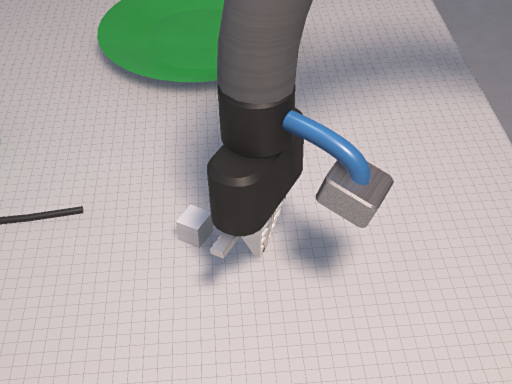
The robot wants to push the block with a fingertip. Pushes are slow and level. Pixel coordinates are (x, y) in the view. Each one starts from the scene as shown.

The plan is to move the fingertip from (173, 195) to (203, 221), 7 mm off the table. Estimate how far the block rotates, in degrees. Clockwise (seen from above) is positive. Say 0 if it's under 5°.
36

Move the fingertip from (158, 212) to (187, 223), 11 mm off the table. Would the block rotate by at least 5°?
No.

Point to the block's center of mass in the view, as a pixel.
(195, 226)

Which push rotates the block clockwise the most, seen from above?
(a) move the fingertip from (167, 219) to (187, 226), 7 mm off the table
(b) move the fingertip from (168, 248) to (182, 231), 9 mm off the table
(b)
